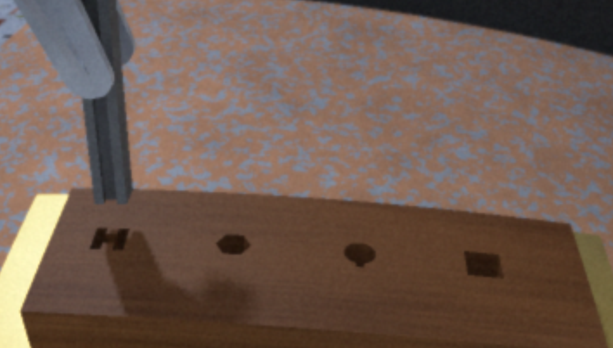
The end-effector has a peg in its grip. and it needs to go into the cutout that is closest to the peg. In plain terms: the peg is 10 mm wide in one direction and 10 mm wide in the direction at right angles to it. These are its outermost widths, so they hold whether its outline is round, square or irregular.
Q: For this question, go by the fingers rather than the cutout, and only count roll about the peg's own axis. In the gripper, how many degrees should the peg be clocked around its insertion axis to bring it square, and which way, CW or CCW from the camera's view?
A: 11° CW
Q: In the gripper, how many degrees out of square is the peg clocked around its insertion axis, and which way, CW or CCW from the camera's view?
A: 11° CCW
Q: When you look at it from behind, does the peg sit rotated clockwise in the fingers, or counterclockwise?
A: counterclockwise
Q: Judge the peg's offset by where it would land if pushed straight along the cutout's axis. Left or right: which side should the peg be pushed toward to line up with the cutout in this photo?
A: left
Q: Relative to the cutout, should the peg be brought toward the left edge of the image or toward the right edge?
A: It should be brought toward the left edge.
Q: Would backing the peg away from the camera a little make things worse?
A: Yes
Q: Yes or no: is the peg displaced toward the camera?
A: No
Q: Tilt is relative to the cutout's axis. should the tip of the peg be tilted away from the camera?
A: yes
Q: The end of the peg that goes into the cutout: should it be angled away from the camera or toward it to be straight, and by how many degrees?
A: Away from the camera, 10°
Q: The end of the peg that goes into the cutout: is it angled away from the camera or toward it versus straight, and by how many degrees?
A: Toward the camera, 10°
